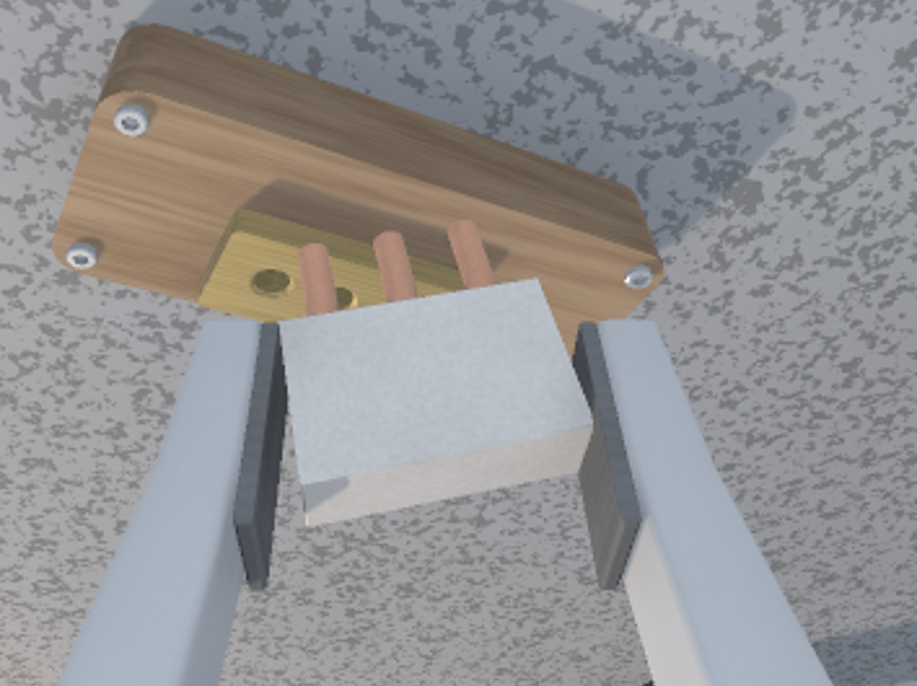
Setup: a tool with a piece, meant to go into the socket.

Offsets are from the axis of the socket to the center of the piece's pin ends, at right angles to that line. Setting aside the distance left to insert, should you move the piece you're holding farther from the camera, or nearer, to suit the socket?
Farther

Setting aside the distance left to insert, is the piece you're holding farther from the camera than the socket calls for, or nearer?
Nearer

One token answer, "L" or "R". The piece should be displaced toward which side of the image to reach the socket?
L

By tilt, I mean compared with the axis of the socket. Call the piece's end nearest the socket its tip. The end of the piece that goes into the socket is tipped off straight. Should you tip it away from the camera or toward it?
away

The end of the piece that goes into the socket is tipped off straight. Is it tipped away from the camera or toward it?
toward

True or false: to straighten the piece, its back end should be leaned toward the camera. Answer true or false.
true

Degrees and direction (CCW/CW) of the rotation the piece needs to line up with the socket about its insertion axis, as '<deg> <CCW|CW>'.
26 CW

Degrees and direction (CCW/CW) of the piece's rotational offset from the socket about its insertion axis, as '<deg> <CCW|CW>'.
26 CCW

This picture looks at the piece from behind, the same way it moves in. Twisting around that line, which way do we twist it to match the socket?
Clockwise.

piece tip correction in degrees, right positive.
9

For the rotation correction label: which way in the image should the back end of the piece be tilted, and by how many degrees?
Left, 9°

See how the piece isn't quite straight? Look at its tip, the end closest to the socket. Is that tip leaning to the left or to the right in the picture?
Left
